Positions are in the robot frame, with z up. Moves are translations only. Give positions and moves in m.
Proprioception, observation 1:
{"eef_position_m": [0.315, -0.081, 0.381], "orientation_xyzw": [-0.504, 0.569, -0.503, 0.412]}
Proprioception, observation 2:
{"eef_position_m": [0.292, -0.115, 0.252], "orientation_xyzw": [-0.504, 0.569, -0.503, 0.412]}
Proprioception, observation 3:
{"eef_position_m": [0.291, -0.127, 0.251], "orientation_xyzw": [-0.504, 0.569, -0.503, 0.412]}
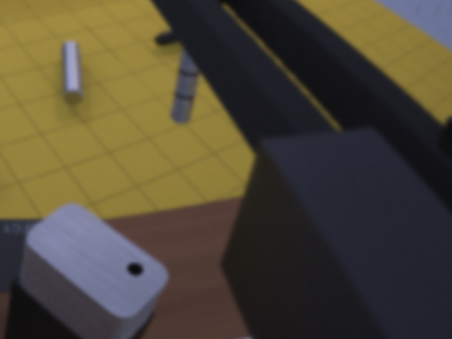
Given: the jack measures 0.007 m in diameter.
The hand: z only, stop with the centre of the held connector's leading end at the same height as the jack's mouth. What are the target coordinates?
[0.291, -0.127, 0.170]
